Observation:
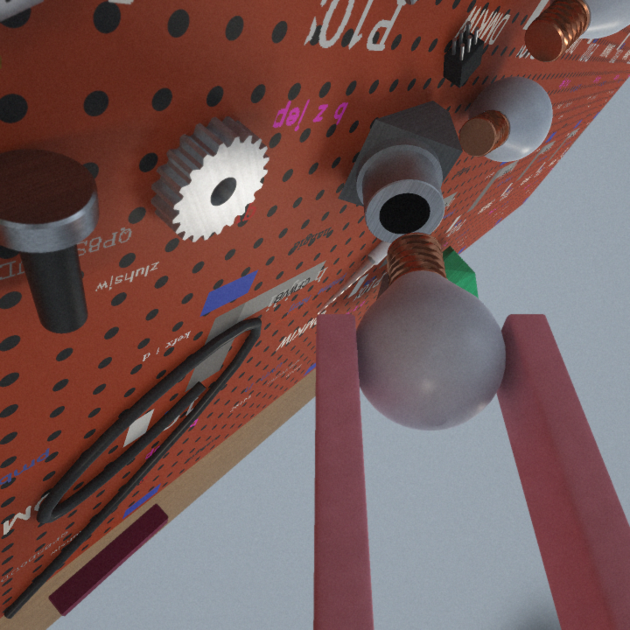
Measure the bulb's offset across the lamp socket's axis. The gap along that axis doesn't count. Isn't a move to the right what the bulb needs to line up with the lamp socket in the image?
No

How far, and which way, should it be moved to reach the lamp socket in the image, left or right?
1 mm left

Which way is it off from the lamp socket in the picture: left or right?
Right

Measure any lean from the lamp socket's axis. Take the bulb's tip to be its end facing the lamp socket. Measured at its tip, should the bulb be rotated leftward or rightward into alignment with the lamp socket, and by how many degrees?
Leftward, 2.1°

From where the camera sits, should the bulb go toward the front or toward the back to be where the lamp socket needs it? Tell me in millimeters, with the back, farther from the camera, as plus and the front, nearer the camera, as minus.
+3 mm

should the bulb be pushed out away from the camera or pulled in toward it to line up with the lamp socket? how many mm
pushed out away from the camera, 3 mm
